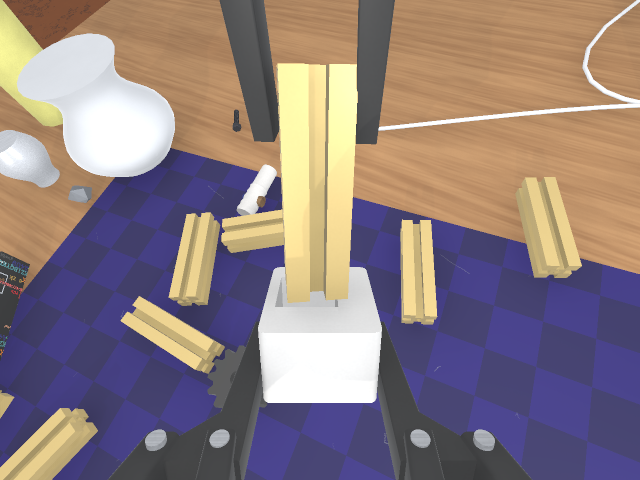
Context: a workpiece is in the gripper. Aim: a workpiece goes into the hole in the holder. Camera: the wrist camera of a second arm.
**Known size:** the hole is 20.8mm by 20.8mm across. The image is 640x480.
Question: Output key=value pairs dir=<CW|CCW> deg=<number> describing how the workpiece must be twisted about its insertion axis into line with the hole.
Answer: dir=CW deg=7
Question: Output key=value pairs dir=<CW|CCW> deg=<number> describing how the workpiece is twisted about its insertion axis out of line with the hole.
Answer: dir=CCW deg=7
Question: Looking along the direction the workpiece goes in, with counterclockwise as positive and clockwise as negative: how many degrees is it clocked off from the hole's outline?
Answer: 7°
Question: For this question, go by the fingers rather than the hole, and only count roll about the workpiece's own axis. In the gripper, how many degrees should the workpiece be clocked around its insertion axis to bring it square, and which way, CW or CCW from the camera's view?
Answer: 15° CW
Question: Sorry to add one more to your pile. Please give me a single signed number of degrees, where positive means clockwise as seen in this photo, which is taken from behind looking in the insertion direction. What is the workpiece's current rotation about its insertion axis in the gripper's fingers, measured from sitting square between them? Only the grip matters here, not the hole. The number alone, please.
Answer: -15
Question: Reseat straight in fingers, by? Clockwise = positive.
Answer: +15°
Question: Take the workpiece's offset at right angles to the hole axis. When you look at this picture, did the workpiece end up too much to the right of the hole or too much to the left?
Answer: right
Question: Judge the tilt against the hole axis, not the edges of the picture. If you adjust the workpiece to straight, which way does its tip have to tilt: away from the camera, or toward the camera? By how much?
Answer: Toward the camera, 3 degrees
